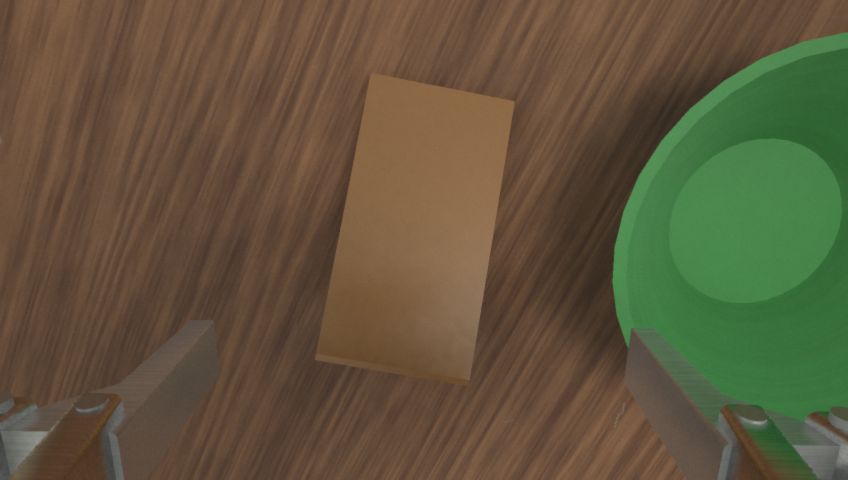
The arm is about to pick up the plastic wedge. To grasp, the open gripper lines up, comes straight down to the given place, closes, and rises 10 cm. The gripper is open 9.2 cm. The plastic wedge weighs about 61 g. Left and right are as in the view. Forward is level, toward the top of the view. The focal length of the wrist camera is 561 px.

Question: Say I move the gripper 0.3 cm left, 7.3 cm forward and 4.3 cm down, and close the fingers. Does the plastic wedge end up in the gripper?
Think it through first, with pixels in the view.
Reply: Open fingertips: (234, 18) and (587, 24)
Their height above the table: 2.0 cm
Way in: clear.
Between the pads: nothing. They close 4.5 cm to the side of it.
Answer: No

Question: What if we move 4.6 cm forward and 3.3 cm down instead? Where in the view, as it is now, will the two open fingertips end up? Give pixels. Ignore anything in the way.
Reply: (243, 124) and (602, 131)

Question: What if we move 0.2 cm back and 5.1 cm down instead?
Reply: (275, 278) and (571, 283)
